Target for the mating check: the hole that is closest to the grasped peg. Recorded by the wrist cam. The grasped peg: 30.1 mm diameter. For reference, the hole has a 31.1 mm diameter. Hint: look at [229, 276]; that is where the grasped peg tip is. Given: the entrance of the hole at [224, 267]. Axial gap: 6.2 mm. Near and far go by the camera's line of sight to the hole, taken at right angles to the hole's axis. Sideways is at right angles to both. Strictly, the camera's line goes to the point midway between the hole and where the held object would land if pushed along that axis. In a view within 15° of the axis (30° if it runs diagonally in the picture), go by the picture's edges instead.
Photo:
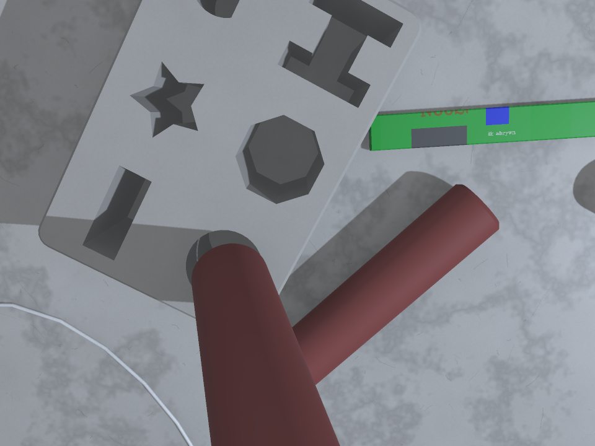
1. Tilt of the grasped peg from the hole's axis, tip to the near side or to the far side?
Near side
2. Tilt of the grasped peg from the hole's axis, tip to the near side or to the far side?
Near side
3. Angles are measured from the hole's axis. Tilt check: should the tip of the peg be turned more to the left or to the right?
right
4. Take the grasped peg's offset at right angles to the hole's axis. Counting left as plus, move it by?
3.4 mm
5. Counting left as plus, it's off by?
-3.4 mm
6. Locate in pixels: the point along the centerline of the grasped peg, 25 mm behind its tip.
[238, 308]
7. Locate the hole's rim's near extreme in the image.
[238, 233]
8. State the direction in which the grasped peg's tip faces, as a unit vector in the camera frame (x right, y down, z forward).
[-0.23, -0.37, 0.90]
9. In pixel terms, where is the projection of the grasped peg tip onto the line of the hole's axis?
[222, 271]
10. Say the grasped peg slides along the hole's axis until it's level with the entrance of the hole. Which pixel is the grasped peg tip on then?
[231, 271]
